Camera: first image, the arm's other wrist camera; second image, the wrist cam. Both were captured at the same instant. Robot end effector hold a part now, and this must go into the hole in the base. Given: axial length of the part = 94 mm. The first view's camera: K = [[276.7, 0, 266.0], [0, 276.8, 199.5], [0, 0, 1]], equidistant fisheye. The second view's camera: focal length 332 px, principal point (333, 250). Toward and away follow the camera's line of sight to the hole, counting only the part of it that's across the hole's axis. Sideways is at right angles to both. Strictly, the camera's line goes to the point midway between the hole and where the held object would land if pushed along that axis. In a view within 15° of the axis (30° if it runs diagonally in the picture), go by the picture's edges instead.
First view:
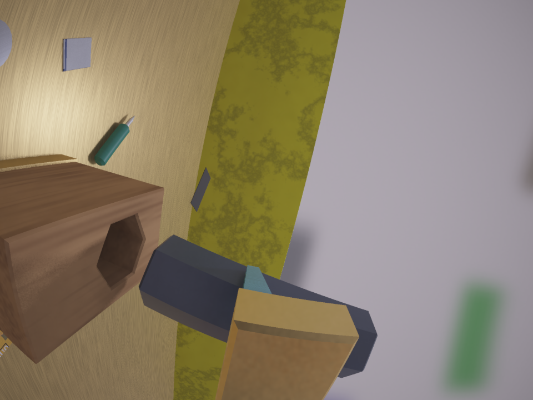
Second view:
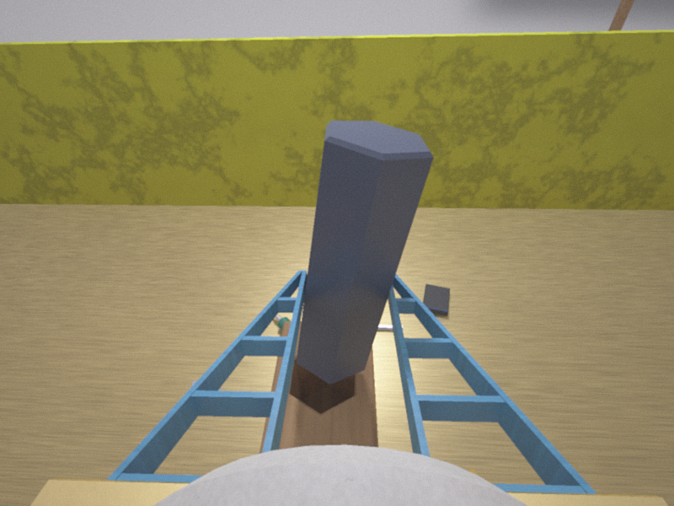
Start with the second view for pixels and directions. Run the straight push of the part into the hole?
No. Swing the part's rear end 10 deg left and 4 deg closer to the camera, pivoting on its tip. Move the part 4 mm left and 3 mm closer to the camera. Then push it straight in.
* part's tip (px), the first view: (155, 268)
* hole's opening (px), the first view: (123, 251)
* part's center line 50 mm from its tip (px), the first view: (266, 316)
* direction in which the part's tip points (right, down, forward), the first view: [-0.92, -0.38, 0.00]
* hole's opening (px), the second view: (323, 376)
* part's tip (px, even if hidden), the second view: (330, 351)
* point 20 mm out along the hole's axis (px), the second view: (320, 351)
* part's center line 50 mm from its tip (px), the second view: (350, 261)
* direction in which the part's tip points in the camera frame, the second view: [-0.14, 0.81, 0.57]
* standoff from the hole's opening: 15 mm
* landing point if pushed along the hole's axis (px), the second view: (331, 370)
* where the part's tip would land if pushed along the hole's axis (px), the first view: (127, 257)
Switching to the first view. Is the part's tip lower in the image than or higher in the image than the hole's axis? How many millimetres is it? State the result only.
lower, 1 mm
